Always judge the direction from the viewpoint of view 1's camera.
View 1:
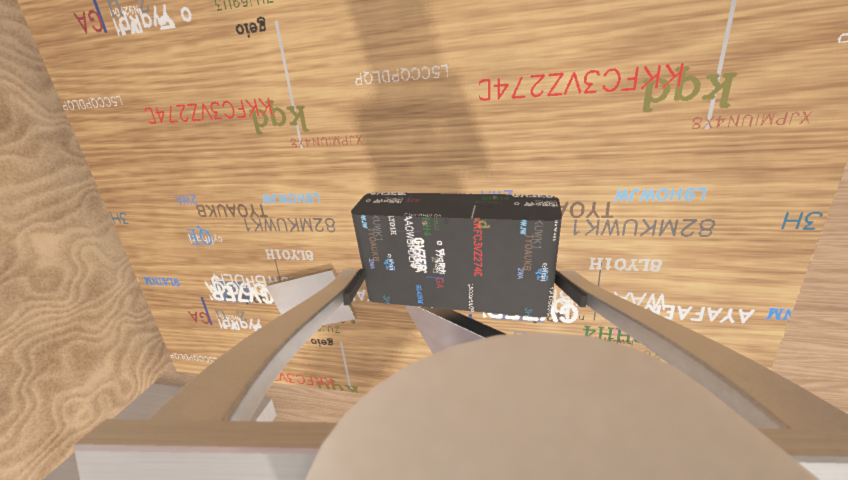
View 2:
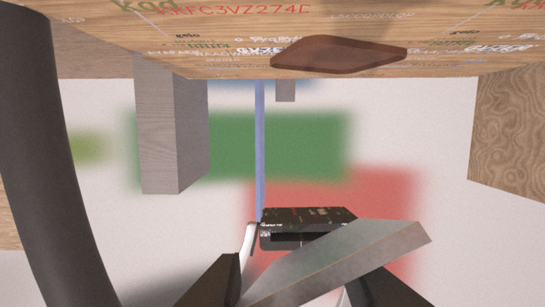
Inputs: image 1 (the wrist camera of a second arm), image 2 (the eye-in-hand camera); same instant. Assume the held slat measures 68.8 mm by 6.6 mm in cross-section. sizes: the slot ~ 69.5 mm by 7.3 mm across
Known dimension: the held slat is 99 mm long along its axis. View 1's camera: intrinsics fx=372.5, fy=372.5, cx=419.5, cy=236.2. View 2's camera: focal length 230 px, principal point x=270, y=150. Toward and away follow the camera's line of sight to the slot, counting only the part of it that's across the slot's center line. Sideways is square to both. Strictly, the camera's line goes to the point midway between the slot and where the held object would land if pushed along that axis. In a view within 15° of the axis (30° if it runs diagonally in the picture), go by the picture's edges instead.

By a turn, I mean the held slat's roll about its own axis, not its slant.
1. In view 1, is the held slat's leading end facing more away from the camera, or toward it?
toward
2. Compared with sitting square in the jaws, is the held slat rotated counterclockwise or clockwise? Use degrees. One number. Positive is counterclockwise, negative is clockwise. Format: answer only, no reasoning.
-24.8
